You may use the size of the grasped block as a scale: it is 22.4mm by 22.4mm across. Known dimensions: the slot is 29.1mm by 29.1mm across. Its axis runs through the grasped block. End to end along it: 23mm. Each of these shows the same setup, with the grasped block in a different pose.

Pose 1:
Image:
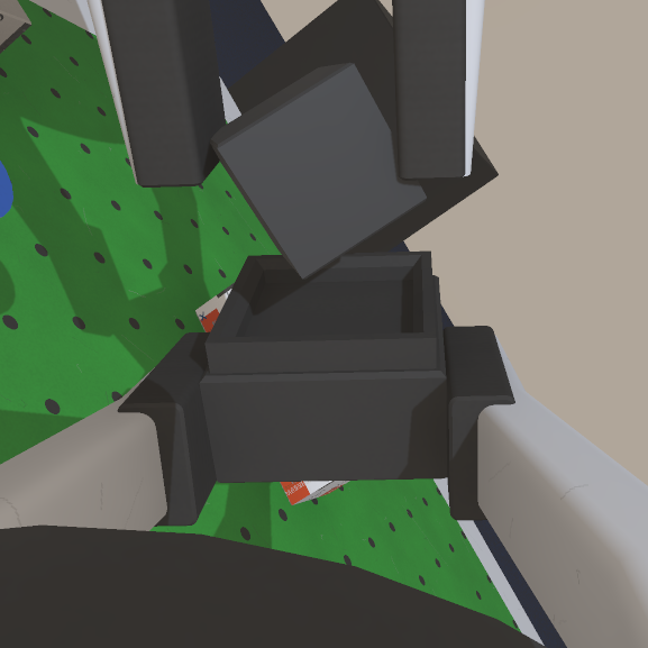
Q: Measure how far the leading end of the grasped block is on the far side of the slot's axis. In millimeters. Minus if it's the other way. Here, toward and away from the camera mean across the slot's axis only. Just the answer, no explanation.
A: -5.8

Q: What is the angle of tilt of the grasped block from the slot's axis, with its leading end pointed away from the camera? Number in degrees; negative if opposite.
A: -4

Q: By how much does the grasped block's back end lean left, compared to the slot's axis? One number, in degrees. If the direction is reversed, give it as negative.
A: 26
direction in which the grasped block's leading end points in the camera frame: [0.47, 0.78, 0.40]
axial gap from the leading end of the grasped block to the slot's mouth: 13.7 mm

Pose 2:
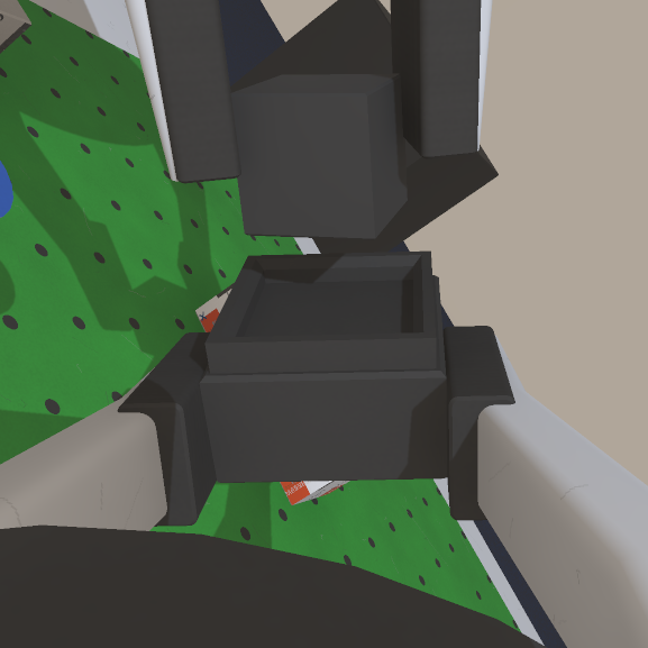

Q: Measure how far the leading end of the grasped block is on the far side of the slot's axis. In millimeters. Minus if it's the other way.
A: 4.4

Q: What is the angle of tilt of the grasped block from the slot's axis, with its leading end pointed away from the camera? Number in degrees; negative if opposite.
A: -3

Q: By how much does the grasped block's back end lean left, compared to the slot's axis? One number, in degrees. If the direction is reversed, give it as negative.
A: 0
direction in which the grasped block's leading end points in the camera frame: [0.04, 0.90, 0.43]
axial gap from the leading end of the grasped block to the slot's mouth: 12.1 mm

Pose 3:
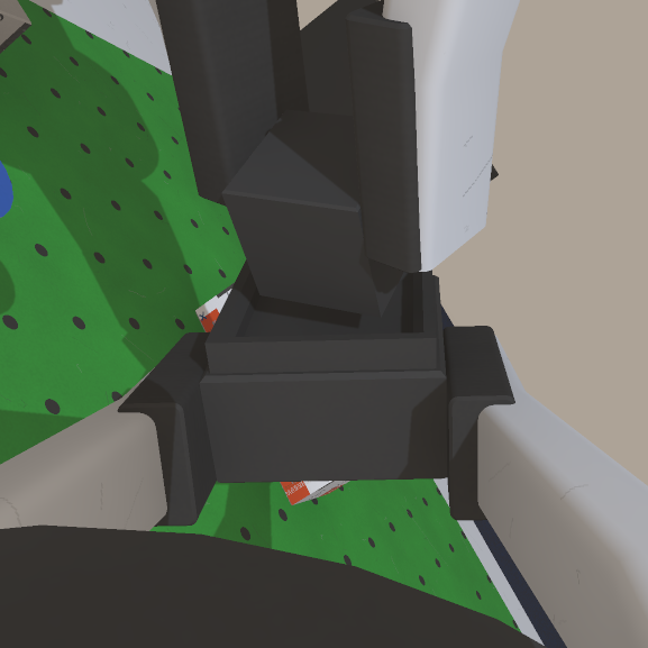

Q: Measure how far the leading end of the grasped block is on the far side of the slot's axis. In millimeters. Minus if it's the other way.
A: 0.9

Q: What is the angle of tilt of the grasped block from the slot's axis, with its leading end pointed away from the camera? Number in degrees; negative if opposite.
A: 19

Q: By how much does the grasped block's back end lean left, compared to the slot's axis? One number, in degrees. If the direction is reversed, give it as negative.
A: 8
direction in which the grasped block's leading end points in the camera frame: [0.12, 0.66, 0.74]
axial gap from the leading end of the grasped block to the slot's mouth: 5.0 mm

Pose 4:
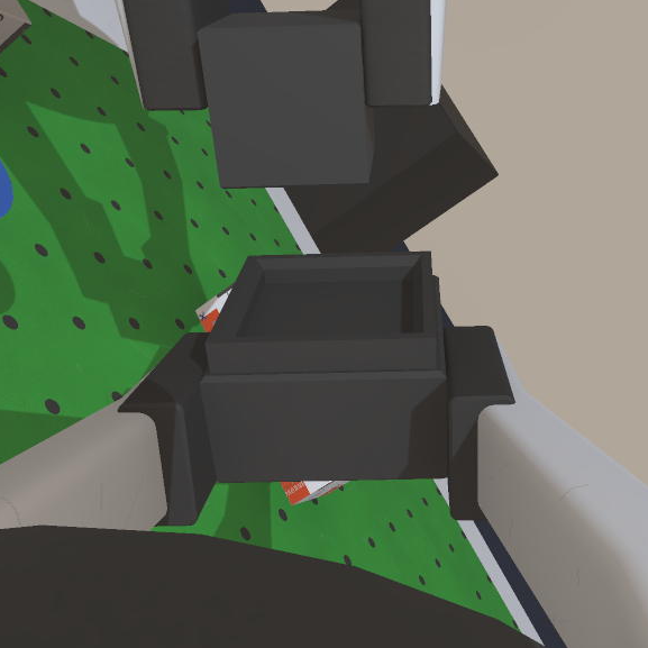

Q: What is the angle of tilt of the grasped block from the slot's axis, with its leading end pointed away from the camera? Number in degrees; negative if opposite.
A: 0

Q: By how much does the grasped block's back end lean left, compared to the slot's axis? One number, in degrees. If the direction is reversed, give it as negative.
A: 0
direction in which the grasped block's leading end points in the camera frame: [0.03, 0.89, 0.46]
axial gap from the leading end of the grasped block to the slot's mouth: 22.5 mm

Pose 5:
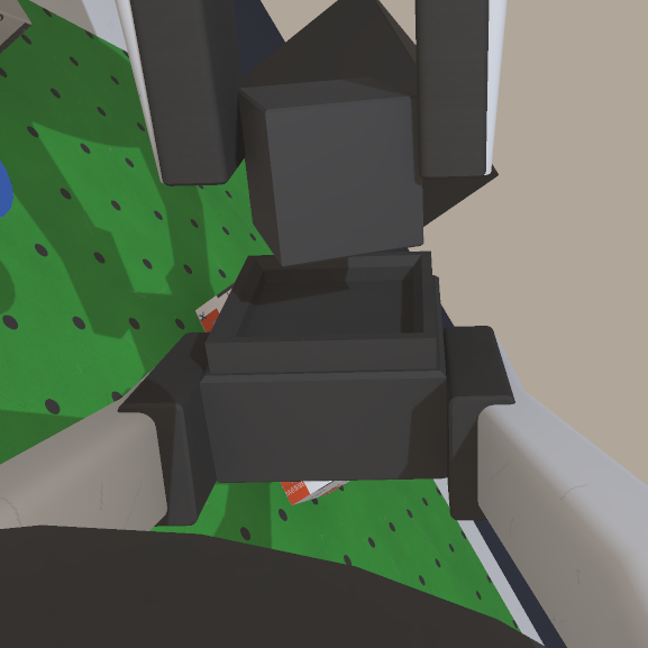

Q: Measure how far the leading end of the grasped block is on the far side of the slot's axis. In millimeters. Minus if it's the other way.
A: -5.7

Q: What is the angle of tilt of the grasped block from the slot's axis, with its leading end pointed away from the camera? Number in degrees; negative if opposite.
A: -2

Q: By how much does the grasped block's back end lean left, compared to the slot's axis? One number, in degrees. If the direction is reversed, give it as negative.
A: 0
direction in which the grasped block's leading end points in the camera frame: [0.03, 0.90, 0.44]
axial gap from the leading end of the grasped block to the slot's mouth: 12.6 mm

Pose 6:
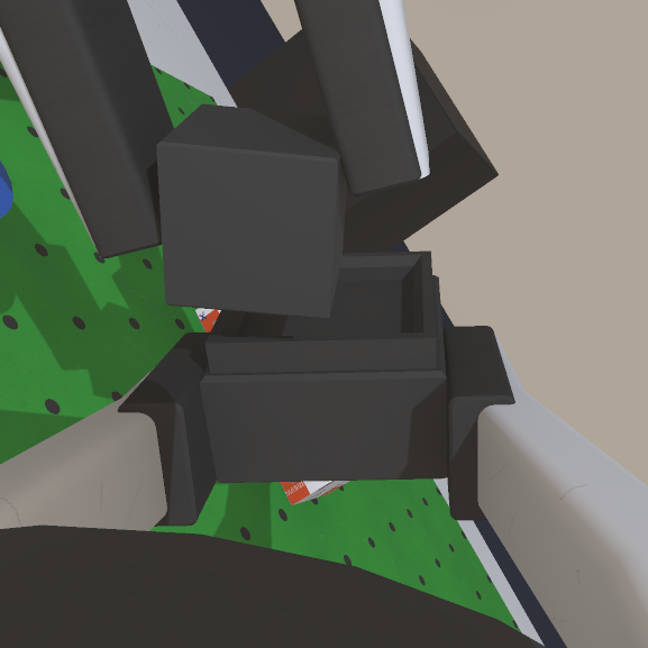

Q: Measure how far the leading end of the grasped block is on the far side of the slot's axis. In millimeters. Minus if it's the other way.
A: -16.6

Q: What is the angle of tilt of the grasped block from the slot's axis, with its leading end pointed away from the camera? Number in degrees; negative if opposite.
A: 2

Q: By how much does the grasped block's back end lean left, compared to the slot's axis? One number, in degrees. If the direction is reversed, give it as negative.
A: -7
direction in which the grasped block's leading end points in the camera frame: [-0.10, 0.88, 0.47]
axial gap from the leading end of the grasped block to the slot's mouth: 10.6 mm

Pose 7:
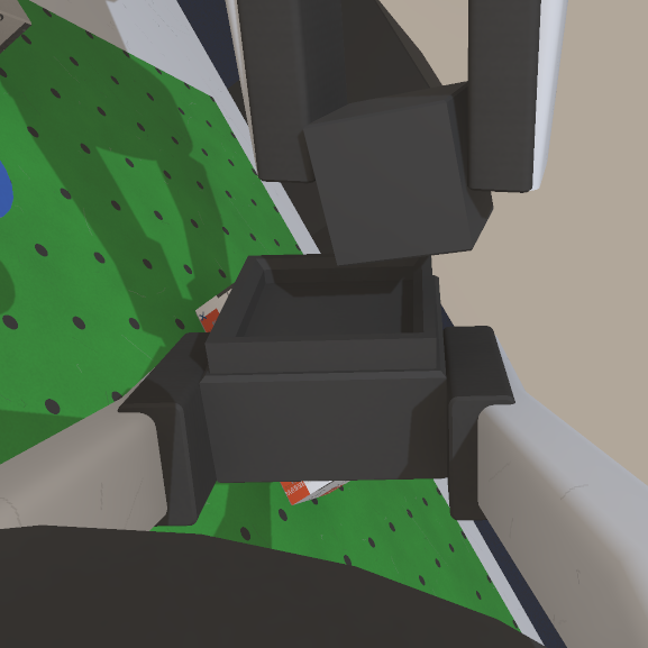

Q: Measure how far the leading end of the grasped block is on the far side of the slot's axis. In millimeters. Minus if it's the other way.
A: -1.8

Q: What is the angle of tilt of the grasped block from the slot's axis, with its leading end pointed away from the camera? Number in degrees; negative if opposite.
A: -6

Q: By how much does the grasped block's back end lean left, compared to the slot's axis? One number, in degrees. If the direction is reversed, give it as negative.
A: 10
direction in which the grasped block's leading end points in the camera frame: [0.20, 0.91, 0.37]
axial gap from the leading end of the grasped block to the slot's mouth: 10.0 mm

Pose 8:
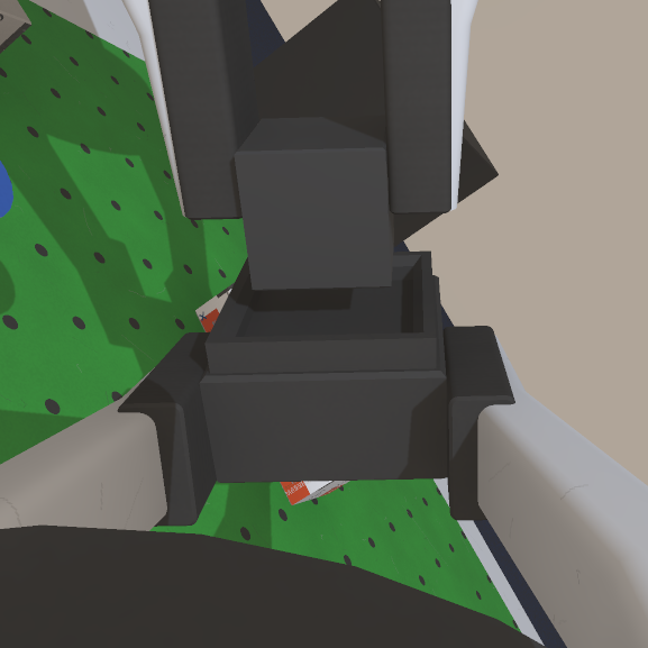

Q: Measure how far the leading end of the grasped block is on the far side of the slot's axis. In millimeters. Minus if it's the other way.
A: 0.0

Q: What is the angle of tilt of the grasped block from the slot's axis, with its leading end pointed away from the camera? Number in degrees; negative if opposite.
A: 0

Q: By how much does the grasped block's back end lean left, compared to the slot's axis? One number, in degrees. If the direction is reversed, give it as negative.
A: 0
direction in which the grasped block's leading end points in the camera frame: [0.03, 0.88, 0.47]
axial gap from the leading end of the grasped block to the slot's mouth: 5.5 mm
